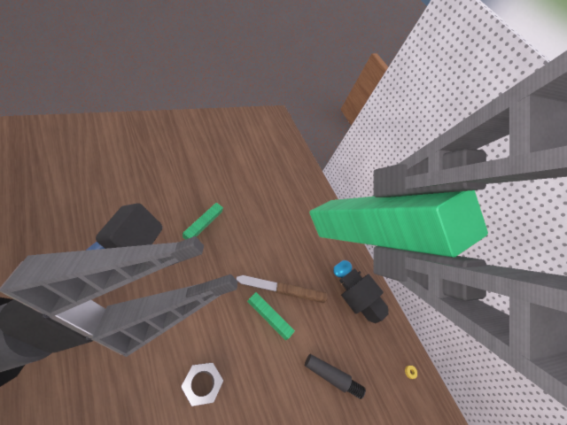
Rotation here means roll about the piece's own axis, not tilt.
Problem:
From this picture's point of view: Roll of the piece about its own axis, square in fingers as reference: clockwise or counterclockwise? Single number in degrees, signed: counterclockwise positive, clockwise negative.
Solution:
+24
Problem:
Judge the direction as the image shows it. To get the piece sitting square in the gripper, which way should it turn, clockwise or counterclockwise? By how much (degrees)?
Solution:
Clockwise, 24 degrees
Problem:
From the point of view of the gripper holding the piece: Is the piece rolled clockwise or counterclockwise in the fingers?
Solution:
Counterclockwise
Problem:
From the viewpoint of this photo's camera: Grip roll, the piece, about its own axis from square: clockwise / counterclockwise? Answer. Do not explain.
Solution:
Counterclockwise
